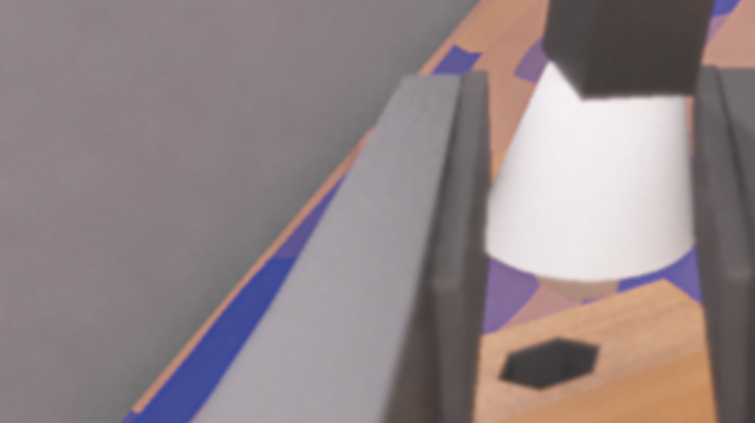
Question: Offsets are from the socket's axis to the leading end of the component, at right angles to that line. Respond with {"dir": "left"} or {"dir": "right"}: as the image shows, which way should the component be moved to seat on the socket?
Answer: {"dir": "left"}
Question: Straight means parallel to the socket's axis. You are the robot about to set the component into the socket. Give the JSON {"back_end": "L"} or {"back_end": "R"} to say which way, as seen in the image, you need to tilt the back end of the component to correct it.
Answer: {"back_end": "L"}
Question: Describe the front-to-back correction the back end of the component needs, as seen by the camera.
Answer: Leaning away from the camera
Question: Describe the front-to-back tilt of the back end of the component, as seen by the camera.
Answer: Leaning toward the camera
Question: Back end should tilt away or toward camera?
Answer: away
